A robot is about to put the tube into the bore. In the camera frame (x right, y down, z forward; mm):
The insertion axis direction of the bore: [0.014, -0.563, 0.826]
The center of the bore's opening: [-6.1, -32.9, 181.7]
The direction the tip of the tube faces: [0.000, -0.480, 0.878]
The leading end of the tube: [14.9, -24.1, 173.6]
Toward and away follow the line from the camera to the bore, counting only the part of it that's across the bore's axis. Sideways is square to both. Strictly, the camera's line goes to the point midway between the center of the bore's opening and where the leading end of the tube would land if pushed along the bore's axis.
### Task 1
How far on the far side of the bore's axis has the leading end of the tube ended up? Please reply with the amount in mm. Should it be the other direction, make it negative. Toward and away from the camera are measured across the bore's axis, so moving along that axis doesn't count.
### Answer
3.3

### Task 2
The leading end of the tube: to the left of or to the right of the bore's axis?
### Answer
Right

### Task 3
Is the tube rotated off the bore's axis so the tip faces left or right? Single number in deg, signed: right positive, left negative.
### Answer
-1

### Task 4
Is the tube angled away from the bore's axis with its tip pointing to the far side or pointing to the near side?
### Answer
Far side
